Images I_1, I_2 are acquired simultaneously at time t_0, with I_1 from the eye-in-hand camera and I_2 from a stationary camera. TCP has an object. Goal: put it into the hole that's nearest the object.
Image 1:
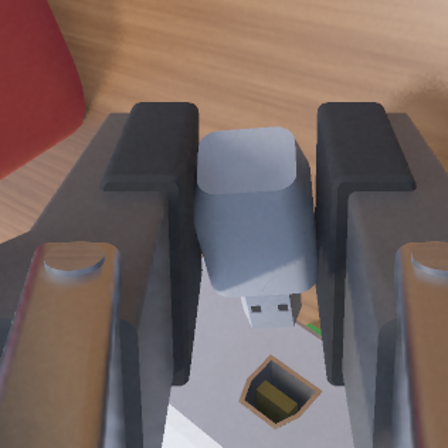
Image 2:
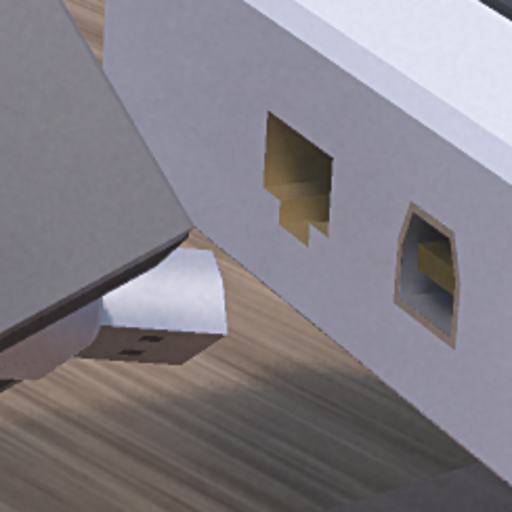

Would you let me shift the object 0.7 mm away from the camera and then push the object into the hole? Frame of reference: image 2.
No. Tilt the object's rear end 11 degrees down in the image and 3 degrees away from the camera, pivoting on its leading end. Roll it 40 degrees clockwise, as seen from its rear end. Then make that move, and guide it straight in.
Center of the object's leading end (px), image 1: (272, 304)
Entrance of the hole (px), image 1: (276, 393)
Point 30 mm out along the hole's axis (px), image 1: (278, 261)
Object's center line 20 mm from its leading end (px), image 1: (258, 223)
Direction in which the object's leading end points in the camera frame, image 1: [0.10, 0.68, 0.73]
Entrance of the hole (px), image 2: (428, 271)
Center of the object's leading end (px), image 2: (202, 306)
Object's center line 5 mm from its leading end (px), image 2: (145, 301)
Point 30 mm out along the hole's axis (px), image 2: (90, 319)
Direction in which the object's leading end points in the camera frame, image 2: [0.91, 0.09, 0.41]
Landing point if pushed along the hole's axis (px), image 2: (433, 273)
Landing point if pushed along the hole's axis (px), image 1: (272, 391)
